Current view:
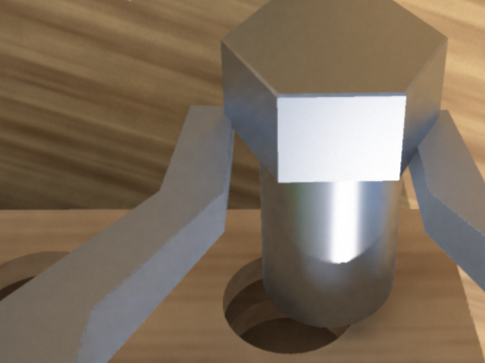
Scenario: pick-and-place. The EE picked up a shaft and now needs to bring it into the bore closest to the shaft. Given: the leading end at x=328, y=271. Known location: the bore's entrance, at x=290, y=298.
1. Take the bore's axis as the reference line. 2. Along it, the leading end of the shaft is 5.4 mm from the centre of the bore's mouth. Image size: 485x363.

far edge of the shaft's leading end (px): x=329, y=223
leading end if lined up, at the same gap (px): x=290, y=281
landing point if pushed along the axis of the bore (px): x=327, y=288

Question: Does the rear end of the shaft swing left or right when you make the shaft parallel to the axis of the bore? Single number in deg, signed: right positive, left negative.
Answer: 1

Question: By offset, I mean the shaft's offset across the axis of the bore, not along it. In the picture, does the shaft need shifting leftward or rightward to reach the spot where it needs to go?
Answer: It needs shifting leftward.

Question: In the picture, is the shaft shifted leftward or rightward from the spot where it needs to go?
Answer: It's shifted rightward.

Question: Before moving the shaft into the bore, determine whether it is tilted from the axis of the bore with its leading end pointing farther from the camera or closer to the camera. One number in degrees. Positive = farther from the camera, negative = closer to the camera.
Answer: 5

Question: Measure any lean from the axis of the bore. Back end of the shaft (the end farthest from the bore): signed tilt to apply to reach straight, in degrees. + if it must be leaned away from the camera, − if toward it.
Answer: 5°

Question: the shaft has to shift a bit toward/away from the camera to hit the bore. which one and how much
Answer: toward, 3.6 mm
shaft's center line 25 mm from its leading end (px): x=330, y=191
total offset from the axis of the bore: 9.4 mm
